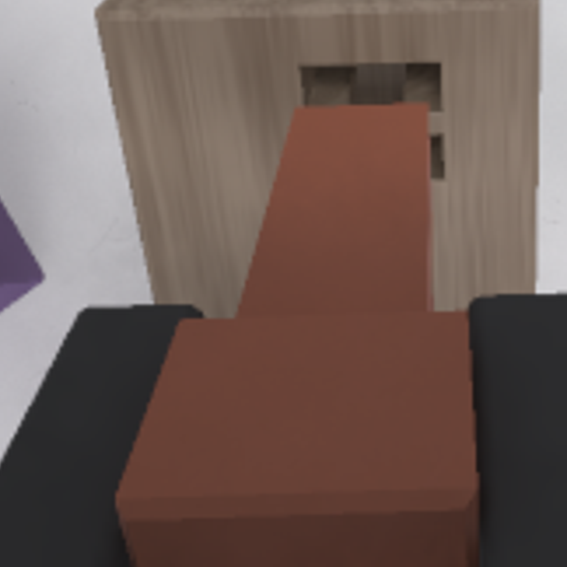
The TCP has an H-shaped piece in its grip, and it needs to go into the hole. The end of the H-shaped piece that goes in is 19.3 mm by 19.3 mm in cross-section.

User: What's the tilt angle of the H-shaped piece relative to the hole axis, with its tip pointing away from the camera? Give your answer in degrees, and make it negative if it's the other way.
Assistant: 0
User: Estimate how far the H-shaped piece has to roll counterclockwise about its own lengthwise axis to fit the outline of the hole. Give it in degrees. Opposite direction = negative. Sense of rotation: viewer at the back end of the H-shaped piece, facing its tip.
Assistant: 0
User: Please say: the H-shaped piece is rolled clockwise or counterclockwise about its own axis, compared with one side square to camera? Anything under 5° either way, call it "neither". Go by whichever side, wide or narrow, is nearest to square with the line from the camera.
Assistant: Counterclockwise
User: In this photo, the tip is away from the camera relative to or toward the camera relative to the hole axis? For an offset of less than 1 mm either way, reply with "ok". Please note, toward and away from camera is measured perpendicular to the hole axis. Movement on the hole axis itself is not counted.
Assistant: ok
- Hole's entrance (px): (374, 126)
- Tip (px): (365, 161)
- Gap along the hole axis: 10.3 mm
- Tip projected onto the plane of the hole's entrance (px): (370, 124)
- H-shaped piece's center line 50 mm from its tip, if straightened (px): (327, 462)
